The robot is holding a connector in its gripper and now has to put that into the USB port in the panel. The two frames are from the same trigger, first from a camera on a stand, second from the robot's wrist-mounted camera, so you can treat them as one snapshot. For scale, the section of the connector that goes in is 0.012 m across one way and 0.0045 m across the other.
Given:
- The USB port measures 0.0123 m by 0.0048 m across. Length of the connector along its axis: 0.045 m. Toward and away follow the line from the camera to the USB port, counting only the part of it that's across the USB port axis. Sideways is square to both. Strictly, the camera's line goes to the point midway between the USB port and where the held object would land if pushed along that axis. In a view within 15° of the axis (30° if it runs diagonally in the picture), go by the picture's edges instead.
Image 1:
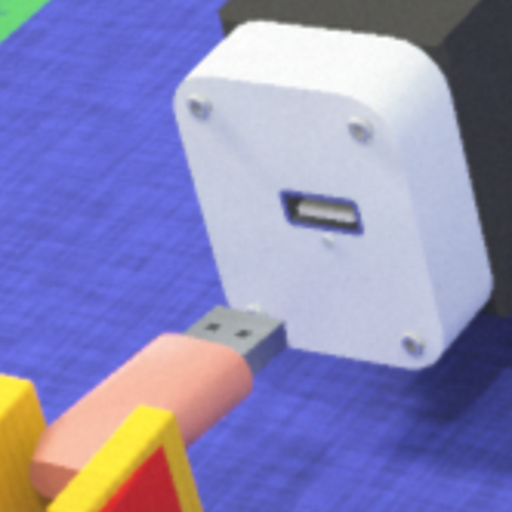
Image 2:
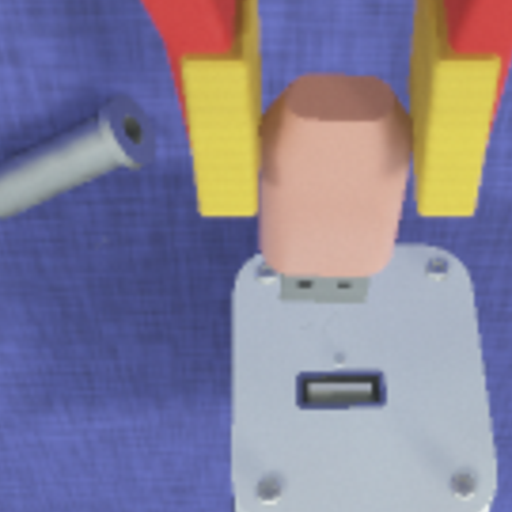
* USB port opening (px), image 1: [321, 212]
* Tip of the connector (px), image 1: [253, 325]
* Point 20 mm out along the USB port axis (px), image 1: [250, 288]
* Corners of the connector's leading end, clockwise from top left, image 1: [217, 304], [285, 319], [289, 346], [221, 331]
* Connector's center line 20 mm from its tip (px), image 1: [171, 393]
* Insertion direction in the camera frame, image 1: [0.48, -0.56, 0.68]
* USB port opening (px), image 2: [340, 389]
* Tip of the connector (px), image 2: [322, 288]
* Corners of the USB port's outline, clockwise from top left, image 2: [300, 377], [379, 375], [381, 402], [301, 404]
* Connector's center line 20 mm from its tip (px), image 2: [329, 216]
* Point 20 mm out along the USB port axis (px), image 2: [344, 322]
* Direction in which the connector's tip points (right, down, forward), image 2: [-0.03, 0.51, 0.86]
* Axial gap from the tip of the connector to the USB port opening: 25.0 mm
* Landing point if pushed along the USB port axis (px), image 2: [320, 375]
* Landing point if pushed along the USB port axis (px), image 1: [341, 228]
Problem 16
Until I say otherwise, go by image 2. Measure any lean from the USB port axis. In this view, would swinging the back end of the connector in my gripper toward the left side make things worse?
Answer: No
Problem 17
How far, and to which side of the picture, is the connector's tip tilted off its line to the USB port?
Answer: 1.8° to the left
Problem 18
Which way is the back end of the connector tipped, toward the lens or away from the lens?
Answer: Toward the lens
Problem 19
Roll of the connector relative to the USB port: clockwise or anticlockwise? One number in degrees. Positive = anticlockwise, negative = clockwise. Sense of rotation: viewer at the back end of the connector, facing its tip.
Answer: -1.8
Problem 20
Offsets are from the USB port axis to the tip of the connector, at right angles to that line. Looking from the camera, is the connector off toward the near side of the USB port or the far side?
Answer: Far side
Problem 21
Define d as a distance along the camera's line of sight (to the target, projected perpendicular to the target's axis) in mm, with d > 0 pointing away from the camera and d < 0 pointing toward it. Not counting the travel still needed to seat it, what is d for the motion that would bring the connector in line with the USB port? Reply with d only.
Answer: -2.3
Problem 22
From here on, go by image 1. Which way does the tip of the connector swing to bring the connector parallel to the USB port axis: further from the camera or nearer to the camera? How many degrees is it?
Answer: Nearer, 3.6 degrees
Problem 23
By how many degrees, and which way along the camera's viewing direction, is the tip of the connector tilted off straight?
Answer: 3.6° away from the camera
